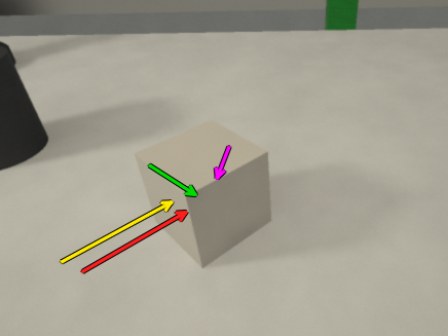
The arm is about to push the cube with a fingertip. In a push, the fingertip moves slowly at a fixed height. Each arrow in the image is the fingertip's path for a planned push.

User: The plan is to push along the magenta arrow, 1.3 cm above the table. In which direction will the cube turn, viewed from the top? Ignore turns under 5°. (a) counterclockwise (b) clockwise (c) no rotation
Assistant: c
